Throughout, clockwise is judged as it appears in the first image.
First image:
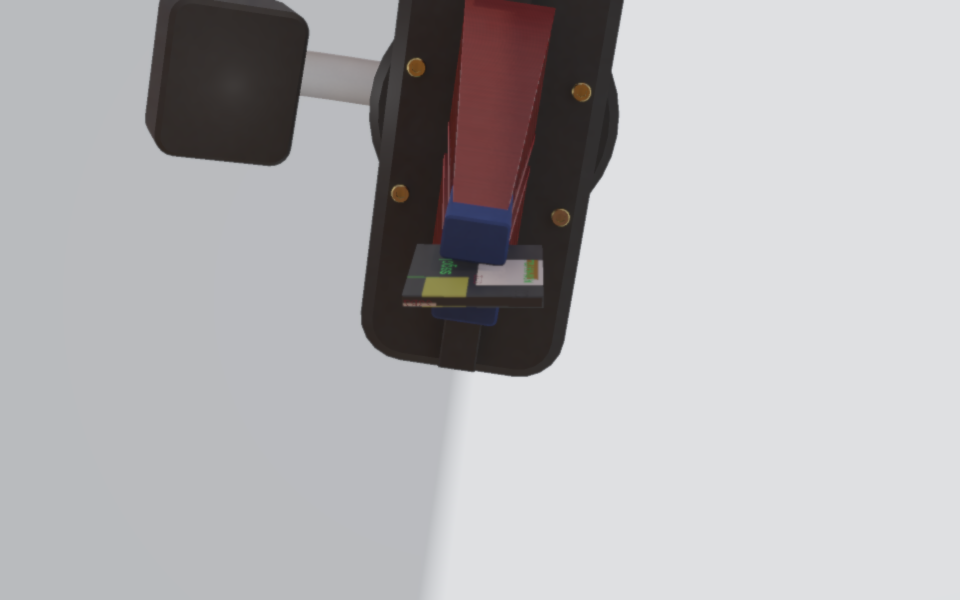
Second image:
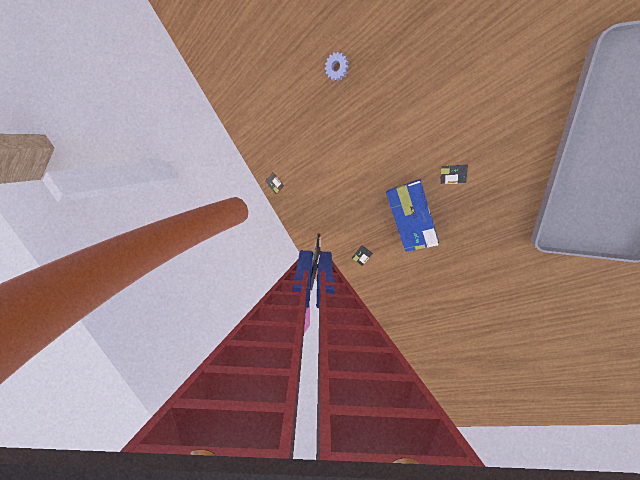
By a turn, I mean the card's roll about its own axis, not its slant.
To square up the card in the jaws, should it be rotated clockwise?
yes
